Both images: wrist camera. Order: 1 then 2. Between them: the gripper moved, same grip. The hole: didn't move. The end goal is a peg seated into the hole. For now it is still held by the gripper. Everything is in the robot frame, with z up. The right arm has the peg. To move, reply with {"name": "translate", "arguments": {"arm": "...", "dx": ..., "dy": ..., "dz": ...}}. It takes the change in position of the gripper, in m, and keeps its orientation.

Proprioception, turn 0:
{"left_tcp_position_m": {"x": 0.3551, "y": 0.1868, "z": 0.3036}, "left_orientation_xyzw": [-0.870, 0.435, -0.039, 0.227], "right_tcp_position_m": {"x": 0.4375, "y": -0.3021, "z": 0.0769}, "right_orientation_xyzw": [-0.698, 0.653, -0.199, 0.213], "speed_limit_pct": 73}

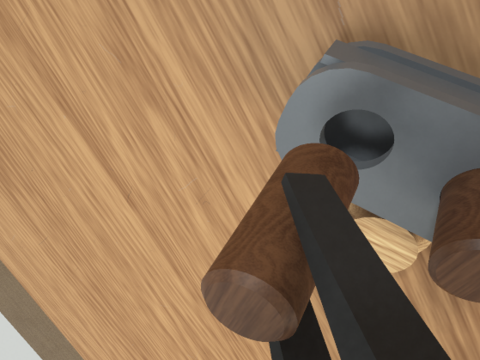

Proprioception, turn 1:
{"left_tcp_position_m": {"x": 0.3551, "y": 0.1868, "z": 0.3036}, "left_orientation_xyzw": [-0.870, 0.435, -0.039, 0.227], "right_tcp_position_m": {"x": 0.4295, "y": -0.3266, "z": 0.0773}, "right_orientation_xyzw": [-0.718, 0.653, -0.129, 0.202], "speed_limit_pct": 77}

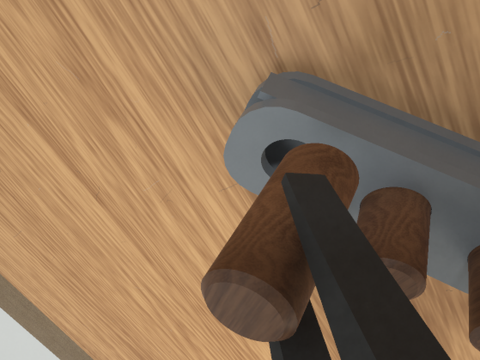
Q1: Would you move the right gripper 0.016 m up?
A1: {"name": "translate", "arguments": {"arm": "right", "dx": 0.0000, "dy": 0.0000, "dz": 0.0160}}
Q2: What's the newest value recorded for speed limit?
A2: 77%
